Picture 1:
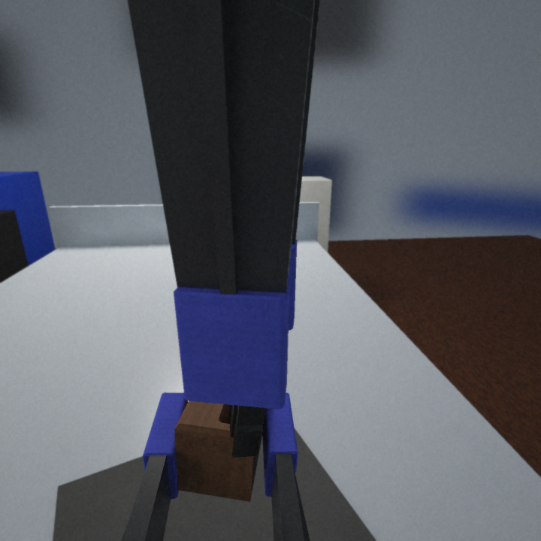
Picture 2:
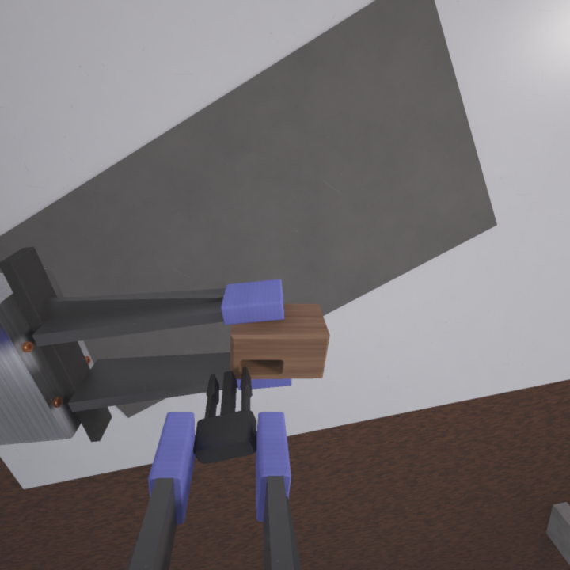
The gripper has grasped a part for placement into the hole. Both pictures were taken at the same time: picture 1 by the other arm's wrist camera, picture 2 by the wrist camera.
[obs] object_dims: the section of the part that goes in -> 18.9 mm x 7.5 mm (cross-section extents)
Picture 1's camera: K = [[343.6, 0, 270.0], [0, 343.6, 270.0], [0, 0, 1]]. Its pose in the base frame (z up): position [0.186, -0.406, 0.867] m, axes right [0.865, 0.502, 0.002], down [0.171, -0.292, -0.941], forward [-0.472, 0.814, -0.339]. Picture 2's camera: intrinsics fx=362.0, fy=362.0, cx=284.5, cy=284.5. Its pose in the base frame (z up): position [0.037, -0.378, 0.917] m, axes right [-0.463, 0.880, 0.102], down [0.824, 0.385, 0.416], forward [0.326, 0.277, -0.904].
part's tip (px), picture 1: [241, 432]
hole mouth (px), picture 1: [237, 402]
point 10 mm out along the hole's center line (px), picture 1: [238, 378]
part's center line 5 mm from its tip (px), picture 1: [243, 420]
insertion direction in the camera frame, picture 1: [-0.07, 0.94, 0.33]
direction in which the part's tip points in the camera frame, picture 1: [-0.13, 0.92, 0.37]
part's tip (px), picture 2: [230, 376]
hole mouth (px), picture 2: [261, 367]
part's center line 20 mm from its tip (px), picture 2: [228, 412]
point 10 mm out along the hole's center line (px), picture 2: [262, 382]
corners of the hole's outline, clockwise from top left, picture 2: [239, 359], [284, 359], [282, 374], [238, 375]
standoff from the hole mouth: 0.7 mm
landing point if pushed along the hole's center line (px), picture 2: [230, 374]
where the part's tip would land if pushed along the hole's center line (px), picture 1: [241, 434]
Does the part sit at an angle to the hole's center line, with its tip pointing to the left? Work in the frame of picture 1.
yes
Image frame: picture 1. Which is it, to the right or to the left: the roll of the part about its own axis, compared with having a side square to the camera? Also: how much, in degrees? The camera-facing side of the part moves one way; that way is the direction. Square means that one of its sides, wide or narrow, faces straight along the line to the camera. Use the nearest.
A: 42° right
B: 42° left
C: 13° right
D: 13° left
C
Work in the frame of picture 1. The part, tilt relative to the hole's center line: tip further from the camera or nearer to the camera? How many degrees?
further, 2°
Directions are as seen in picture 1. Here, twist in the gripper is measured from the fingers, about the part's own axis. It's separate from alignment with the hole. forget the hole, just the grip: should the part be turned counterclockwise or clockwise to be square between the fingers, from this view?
clockwise
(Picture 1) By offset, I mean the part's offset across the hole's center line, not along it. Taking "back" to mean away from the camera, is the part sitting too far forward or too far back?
too far forward
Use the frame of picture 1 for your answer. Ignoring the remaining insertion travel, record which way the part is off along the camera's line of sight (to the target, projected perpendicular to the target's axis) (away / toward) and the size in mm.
Toward, 14.4 mm
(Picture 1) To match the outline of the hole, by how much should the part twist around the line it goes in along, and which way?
Clockwise, 18°.
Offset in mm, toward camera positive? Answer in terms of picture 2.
-3.6 mm
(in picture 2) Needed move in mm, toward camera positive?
3.6 mm
